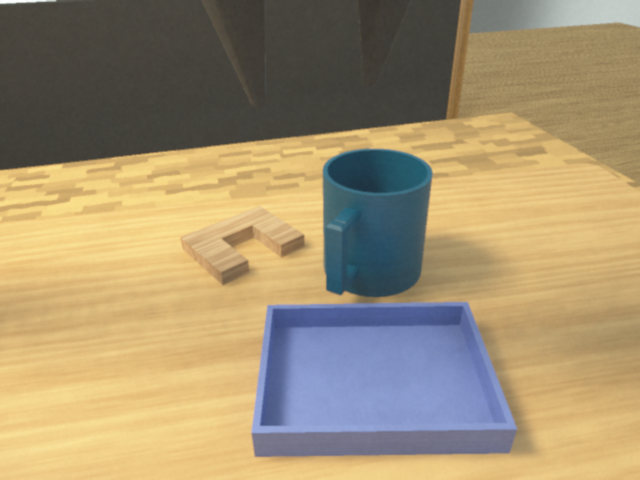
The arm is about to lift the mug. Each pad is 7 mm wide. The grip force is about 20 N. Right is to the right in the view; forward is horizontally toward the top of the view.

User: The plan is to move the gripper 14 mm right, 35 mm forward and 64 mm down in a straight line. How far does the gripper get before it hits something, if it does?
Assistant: All the way
